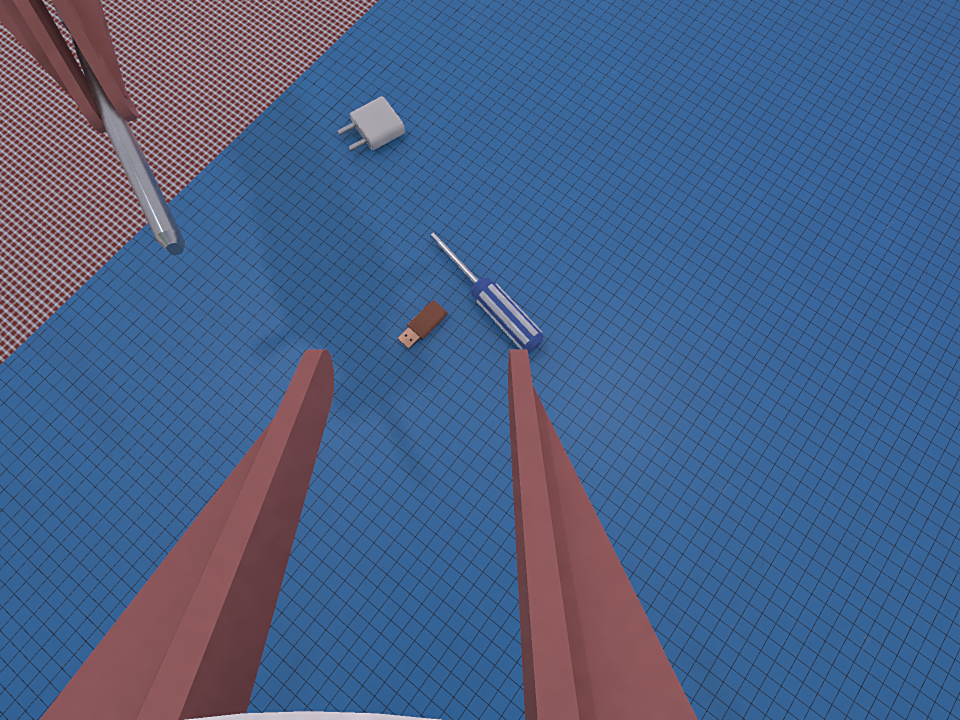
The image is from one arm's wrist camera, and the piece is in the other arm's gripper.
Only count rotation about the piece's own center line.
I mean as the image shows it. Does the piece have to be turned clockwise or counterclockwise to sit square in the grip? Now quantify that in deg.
5° counterclockwise
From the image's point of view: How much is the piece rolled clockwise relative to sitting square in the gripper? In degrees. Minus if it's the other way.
+5
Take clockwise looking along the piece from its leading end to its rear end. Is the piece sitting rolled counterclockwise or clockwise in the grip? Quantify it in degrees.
5° clockwise
